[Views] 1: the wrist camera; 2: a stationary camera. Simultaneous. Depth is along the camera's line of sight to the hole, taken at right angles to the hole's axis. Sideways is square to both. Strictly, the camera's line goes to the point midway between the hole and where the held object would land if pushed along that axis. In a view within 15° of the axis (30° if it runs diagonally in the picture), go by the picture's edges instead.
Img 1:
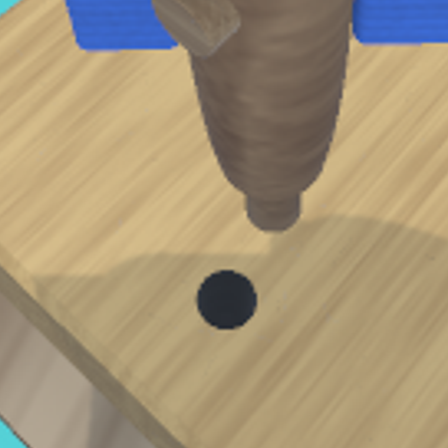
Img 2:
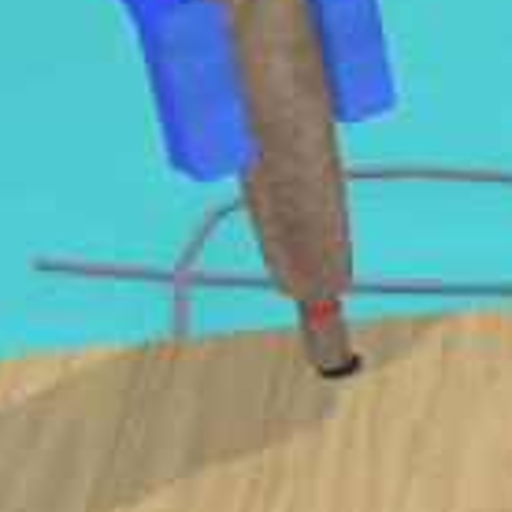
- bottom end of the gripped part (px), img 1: (273, 207)
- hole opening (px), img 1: (226, 299)
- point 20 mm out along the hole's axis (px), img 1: (230, 219)
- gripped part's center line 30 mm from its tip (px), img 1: (268, 53)
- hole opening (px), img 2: (339, 365)
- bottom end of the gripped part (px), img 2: (330, 358)
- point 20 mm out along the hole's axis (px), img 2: (306, 248)
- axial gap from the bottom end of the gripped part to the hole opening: 7.0 mm
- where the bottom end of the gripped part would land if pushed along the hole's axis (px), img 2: (341, 399)
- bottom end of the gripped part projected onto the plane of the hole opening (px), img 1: (270, 235)
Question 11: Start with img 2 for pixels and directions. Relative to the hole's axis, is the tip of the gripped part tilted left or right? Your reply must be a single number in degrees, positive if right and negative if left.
-3
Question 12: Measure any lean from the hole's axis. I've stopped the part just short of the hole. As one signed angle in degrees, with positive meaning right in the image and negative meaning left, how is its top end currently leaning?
3°
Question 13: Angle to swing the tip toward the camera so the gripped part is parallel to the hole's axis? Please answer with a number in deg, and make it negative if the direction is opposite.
-2
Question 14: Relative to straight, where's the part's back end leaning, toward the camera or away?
It's leaning away from the camera.
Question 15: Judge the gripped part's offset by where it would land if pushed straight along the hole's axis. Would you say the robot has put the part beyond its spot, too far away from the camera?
No
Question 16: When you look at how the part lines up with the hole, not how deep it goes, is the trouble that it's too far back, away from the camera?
No
